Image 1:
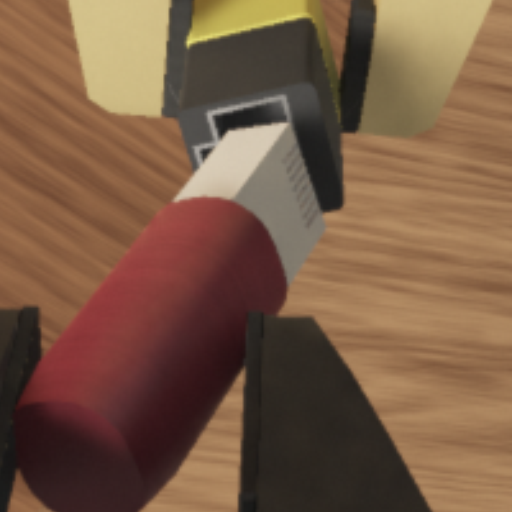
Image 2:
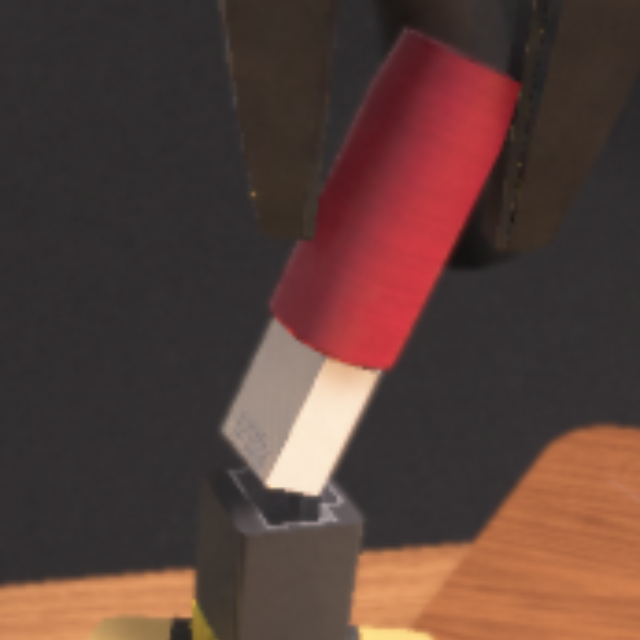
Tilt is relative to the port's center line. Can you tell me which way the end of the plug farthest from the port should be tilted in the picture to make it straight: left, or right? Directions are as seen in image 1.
Right
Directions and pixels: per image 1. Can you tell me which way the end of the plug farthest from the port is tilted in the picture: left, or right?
Left
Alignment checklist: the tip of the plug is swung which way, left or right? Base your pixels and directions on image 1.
right
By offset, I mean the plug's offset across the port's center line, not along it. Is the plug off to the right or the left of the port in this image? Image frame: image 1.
The right
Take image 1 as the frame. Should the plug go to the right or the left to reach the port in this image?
The left
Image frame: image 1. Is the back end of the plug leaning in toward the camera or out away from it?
away
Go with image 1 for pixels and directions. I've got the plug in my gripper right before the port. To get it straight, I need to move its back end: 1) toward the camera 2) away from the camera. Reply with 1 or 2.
1
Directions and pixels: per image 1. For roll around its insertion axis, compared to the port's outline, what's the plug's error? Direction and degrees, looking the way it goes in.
Counterclockwise 5°
